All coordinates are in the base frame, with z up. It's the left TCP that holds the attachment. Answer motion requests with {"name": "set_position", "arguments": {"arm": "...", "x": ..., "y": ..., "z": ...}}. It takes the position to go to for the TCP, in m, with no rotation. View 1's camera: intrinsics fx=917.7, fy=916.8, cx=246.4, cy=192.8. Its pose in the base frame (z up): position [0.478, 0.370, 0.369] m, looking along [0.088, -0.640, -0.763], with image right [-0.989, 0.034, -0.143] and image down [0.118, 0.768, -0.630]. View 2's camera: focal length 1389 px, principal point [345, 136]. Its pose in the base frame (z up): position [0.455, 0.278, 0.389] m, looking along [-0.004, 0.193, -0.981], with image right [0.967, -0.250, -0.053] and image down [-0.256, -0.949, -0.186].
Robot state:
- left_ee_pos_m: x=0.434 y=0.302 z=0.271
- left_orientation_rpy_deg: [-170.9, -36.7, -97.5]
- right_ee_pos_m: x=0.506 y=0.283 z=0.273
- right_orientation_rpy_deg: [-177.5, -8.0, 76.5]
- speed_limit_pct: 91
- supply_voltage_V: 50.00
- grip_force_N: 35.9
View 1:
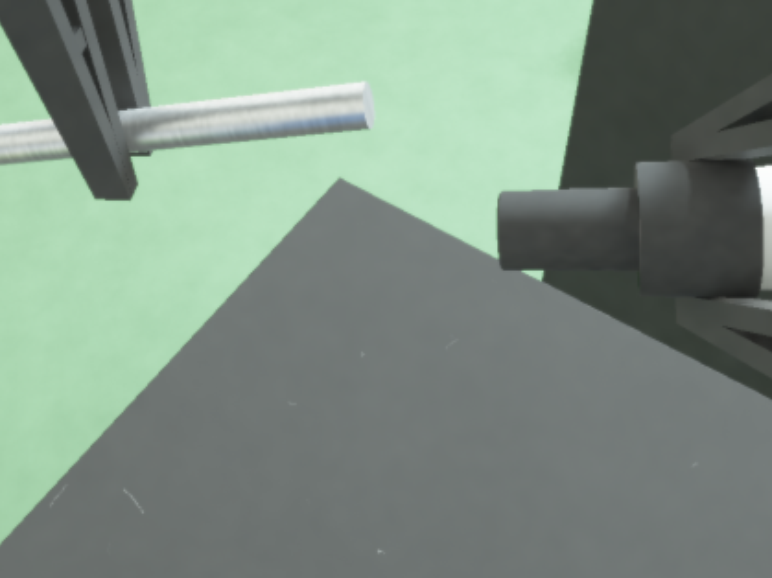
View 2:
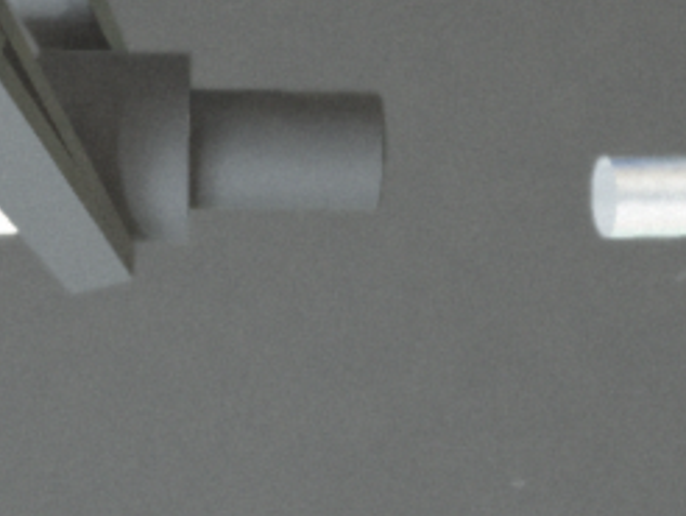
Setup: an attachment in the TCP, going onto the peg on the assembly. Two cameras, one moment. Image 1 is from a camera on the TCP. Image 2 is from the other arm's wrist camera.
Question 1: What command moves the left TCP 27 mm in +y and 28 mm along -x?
{"name": "set_position", "arguments": {"arm": "left", "x": 0.406, "y": 0.329, "z": 0.271}}
